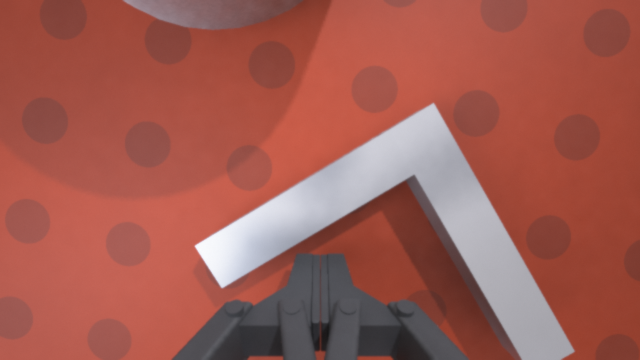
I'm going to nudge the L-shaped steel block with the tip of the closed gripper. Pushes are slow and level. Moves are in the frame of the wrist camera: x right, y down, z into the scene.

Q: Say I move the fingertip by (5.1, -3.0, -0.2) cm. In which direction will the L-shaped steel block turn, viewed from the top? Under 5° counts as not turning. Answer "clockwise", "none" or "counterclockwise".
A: none
